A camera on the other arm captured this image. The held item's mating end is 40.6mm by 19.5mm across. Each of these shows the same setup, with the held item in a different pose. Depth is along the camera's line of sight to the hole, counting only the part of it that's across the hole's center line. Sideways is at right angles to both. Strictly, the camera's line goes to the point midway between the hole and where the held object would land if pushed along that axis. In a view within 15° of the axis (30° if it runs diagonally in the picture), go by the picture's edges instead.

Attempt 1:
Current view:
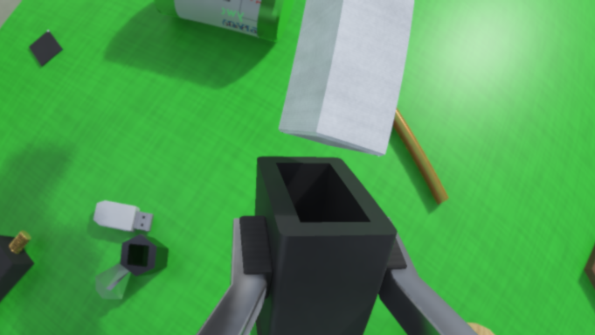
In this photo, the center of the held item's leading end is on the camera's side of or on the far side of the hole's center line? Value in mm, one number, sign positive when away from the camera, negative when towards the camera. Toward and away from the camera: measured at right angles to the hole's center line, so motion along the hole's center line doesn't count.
-2.9

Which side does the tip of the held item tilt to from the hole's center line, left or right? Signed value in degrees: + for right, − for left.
-8

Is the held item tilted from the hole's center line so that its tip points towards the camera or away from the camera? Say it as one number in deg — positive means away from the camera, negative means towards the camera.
-20

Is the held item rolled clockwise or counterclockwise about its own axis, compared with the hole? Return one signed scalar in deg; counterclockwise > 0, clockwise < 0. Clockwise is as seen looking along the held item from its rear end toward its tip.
0
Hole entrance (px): (317,187)
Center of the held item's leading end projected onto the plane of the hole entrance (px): (318,191)

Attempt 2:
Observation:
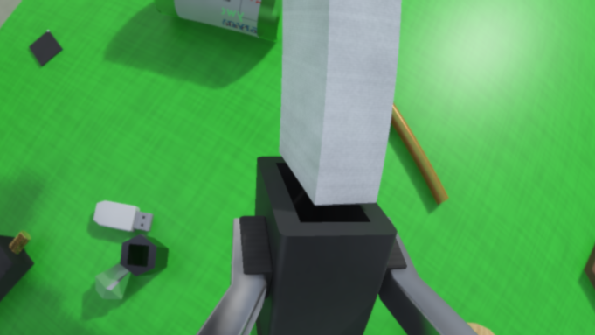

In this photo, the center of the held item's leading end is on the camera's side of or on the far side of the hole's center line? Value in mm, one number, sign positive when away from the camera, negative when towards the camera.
4.5

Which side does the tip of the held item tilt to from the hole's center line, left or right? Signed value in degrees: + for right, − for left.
0

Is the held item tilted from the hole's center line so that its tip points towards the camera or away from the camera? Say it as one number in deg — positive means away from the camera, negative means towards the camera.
0

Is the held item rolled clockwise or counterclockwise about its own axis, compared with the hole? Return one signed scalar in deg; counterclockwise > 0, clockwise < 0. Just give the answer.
4
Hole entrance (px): (317,187)
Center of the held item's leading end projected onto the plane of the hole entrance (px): (321,182)

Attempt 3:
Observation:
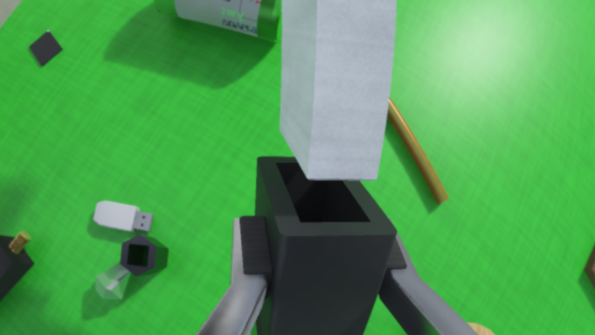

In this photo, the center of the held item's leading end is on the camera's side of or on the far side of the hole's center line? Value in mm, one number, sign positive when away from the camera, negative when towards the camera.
0.0

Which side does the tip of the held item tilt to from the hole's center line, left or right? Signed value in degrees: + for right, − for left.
0

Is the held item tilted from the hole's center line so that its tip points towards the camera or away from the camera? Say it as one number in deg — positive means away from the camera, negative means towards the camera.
0

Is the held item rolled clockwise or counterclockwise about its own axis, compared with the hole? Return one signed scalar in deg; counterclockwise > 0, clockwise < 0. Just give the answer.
0
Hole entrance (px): (317,187)
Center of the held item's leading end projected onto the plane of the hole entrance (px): (317,187)

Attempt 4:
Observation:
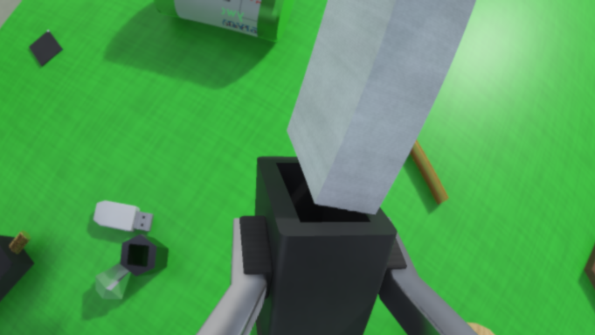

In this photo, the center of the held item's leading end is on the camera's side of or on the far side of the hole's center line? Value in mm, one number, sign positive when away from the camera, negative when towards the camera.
1.2

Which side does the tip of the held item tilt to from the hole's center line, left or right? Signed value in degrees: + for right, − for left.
-15

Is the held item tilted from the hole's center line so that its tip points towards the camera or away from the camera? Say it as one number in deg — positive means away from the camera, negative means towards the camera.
6

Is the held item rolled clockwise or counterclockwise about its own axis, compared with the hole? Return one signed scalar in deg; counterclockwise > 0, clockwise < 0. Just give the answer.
2
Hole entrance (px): (317,187)
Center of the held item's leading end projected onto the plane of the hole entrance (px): (324,187)

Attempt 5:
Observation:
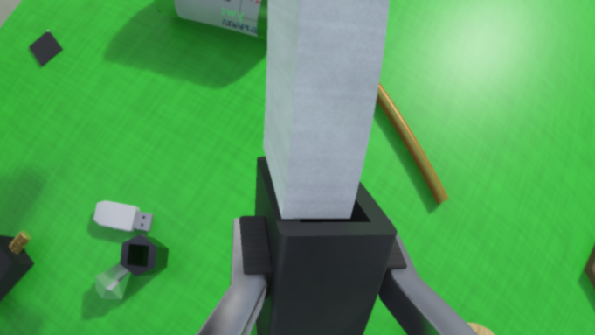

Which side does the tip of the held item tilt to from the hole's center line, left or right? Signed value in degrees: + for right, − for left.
-2

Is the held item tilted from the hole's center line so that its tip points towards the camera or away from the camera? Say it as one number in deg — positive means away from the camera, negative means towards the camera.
7

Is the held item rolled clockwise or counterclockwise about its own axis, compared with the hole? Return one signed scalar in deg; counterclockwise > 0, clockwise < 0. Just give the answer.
0
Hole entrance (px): (317,187)
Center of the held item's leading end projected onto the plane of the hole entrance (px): (300,187)

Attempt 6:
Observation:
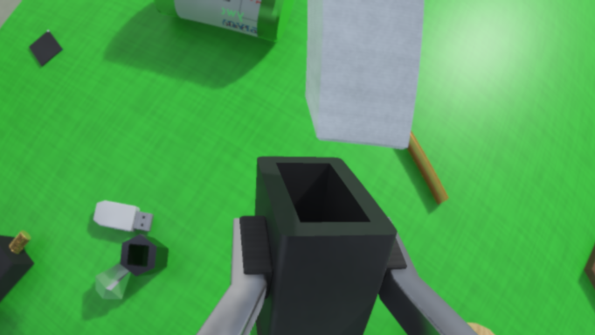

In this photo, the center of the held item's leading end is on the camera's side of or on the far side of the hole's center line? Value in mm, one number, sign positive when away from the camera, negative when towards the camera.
-15.2

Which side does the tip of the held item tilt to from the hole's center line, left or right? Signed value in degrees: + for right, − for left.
0

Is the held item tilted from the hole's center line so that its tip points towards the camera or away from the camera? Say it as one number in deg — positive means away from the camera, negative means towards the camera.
0

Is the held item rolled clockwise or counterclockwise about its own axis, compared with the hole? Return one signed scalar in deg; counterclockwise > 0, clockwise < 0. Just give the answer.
-11
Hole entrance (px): (317,187)
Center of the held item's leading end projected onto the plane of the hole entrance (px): (334,213)

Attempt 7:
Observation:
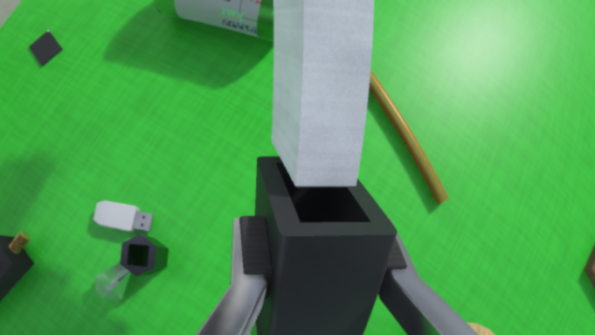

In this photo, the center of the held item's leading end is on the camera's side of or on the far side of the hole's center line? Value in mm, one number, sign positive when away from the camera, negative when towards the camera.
12.8

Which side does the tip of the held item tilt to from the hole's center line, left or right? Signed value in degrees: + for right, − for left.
0

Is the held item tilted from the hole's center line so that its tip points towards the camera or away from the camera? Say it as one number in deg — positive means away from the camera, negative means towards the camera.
0

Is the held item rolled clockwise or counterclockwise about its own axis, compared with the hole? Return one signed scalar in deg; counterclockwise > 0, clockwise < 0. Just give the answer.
1
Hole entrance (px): (317,187)
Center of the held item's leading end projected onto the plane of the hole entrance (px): (308,171)

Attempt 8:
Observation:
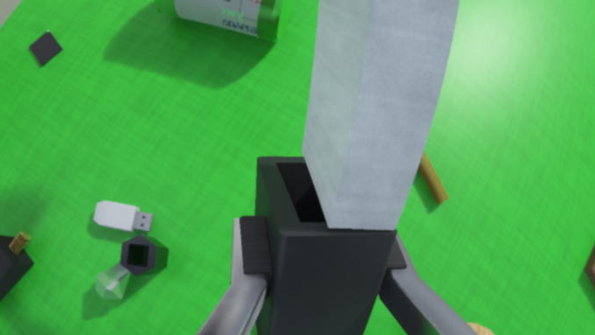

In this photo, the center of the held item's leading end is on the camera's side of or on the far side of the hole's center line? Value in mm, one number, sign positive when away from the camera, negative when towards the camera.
-3.6

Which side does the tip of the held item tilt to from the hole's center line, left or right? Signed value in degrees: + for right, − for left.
-4

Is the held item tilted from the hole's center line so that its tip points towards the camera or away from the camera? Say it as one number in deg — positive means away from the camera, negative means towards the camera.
7

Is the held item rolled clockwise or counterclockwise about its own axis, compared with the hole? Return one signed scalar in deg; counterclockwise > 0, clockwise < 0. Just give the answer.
-2
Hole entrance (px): (317,187)
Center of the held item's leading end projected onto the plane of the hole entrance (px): (341,196)
